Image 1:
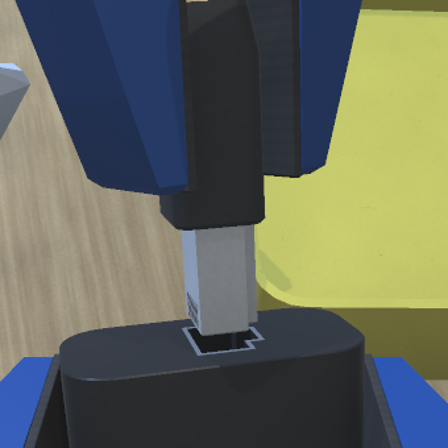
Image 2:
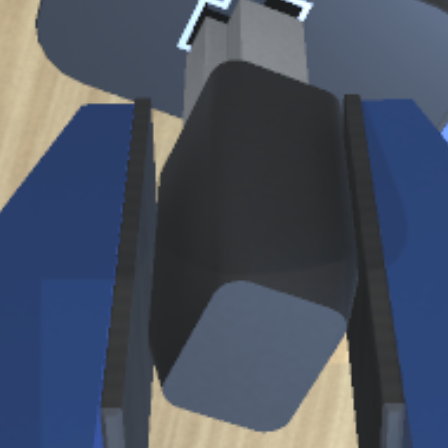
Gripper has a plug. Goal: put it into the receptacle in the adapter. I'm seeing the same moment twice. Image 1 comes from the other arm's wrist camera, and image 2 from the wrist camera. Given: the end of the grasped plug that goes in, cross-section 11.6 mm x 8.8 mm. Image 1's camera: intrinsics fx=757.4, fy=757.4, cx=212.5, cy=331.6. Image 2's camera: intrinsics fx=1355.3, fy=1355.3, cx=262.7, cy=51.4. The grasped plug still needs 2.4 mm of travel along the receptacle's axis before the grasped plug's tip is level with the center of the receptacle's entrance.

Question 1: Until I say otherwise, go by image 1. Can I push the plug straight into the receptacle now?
Yes. It's lined up and straight, so push it straight in.
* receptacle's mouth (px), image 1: (217, 338)
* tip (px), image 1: (216, 322)
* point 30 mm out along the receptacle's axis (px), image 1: (205, 124)
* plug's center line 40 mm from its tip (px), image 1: (200, 24)
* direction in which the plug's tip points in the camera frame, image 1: [0.05, 0.95, 0.31]
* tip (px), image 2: (247, 54)
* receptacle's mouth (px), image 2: (247, 42)
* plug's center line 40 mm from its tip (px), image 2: (252, 339)
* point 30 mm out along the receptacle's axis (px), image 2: (250, 232)
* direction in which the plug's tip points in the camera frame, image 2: [-0.02, -0.52, 0.85]
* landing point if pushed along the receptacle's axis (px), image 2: (247, 42)
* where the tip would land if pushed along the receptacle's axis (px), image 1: (217, 338)
